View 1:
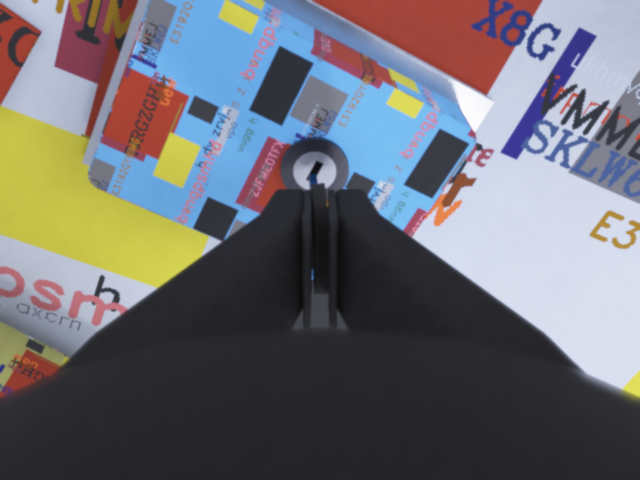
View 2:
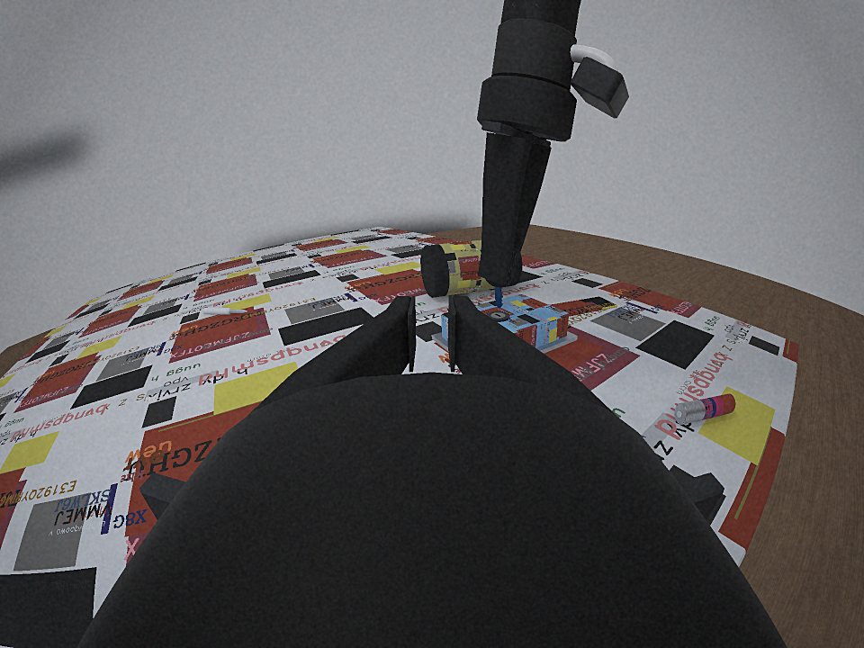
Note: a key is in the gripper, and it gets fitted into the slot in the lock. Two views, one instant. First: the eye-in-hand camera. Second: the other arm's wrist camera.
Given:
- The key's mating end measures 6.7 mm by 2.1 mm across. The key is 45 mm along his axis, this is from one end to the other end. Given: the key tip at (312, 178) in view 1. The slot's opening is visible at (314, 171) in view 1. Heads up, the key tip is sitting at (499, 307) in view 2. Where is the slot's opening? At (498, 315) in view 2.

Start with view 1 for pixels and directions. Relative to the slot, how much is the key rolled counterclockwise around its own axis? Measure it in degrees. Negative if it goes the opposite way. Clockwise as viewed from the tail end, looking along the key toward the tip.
+27

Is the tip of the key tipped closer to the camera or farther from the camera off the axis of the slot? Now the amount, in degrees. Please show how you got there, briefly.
If it were straight, the key would be seen about 25° from end-on
It's seen about 27° from end-on
Its tail end leans 27 - 25 = 2° farther from the camera, so its tip points closer to the camera
So: closer, 2°

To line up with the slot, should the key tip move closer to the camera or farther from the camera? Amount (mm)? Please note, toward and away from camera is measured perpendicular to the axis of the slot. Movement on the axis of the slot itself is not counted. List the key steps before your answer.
View 1: tip at (312, 178), slot at (314, 171)
View 2: tip at (499, 307), slot at (498, 315)
Let g be the gap along the axis, d the offset away from view 1's camera, and s the offset to the right in view 1
s ≈ -0.6 mm
In view 1 it looks 2.0 mm out along the axis: 0.42 g + 0.91 d = 2.0
In view 2 it looks 6.8 mm out along the axis: 0.93 g + 0.17 d - 0.34 s = 6.8
Solving: g = 7.3 mm, d = -1.2 mm
So: farther, 1.2 mm

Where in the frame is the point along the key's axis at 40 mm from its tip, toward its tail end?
(321, 257)

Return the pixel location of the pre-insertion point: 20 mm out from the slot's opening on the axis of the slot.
(314, 202)

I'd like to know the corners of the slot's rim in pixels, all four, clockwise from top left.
(316, 160), (323, 163), (313, 182), (305, 179)

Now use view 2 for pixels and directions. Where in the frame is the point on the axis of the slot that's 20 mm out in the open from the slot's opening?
(498, 293)

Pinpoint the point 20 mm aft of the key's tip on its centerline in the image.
(498, 285)

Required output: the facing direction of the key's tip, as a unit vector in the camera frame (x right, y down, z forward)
[0.12, 0.90, 0.42]

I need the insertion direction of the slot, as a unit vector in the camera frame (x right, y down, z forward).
[0.06, 0.92, 0.40]

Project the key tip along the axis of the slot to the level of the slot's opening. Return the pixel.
(499, 315)

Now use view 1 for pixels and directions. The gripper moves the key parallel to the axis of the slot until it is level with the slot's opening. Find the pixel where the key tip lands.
(312, 168)
